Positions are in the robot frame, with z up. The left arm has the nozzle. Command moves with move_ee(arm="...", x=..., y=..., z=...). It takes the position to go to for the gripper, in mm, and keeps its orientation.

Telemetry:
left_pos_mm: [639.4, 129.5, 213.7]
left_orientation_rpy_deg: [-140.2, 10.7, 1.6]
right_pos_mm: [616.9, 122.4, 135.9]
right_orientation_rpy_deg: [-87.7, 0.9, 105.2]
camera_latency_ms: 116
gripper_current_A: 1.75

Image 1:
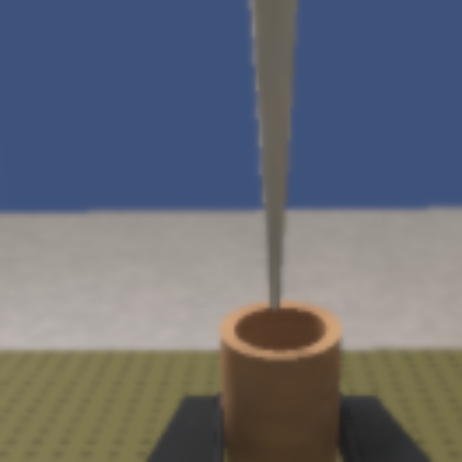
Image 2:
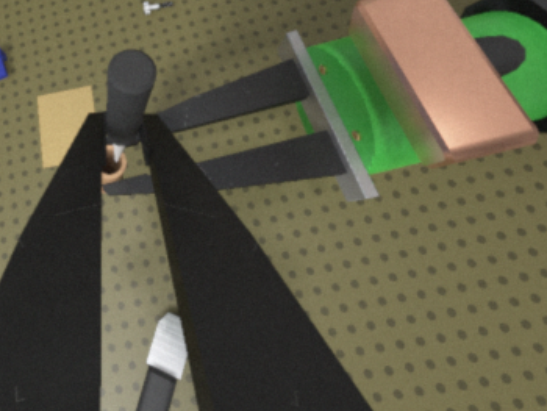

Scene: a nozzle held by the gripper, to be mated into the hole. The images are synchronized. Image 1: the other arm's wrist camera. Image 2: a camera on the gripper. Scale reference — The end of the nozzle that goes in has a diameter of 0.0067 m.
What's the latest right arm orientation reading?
[-87.7, 0.9, 105.2]
